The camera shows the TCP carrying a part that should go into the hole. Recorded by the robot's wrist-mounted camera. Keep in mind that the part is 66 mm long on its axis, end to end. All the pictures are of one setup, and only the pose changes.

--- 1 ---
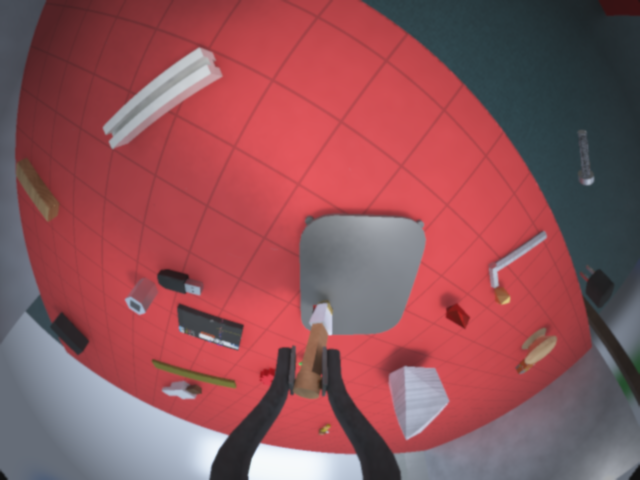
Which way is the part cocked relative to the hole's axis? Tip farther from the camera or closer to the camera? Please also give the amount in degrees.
Closer, 2 degrees
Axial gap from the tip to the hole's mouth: 1 mm

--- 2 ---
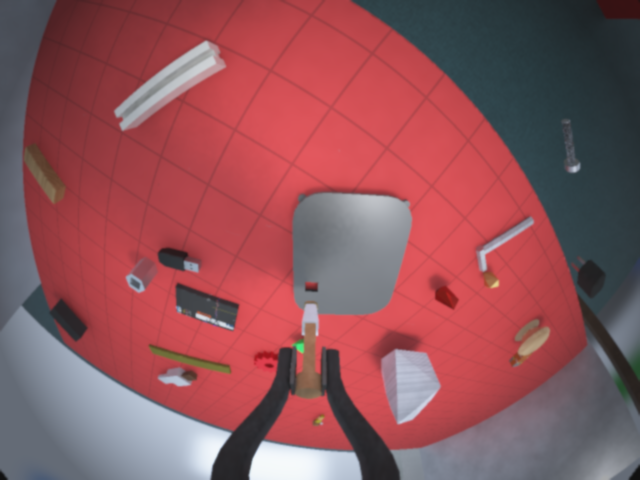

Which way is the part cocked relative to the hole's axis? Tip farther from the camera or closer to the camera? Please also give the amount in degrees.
0 degrees
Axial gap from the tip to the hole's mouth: 16 mm

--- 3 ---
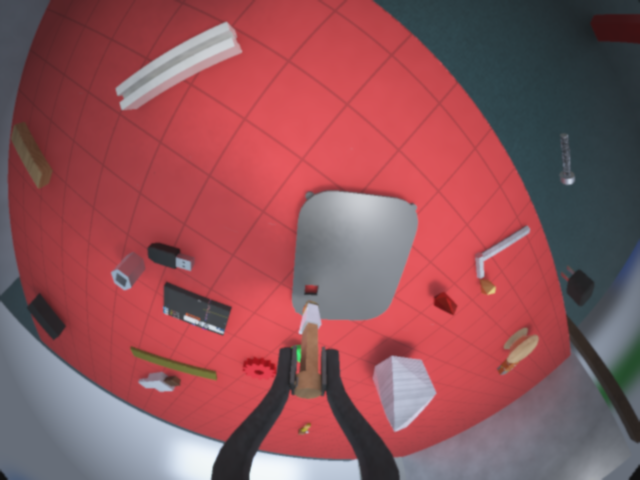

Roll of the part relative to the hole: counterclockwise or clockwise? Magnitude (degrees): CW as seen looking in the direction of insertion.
Clockwise, 14 degrees

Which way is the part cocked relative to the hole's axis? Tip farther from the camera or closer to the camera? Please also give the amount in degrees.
Closer, 2 degrees
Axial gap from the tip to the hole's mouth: 9 mm
